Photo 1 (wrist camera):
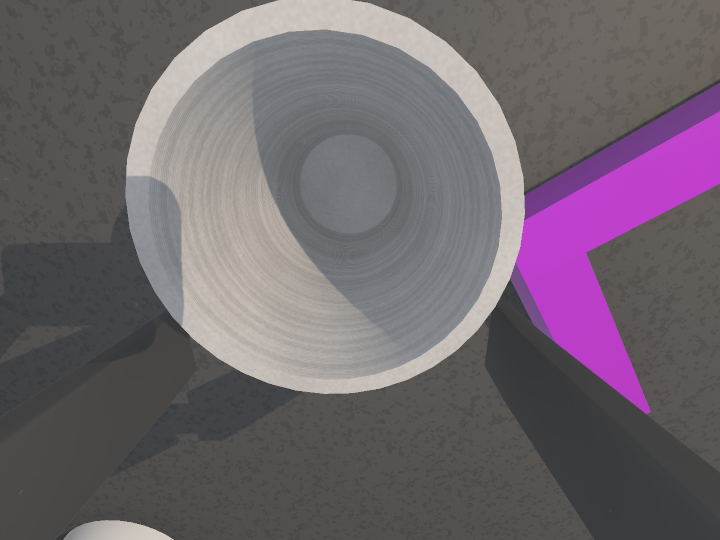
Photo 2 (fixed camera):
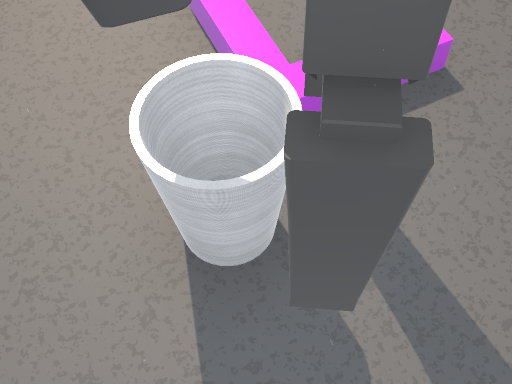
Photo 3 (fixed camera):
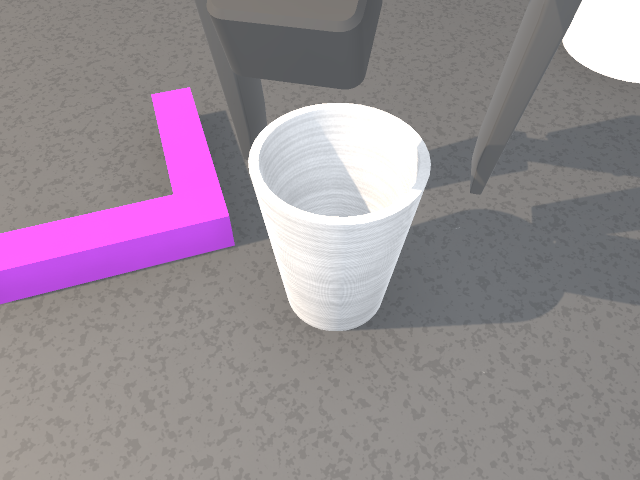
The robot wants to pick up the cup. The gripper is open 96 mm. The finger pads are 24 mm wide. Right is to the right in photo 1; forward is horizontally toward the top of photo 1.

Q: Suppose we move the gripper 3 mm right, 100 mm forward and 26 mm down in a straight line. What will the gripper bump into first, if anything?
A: Nothing
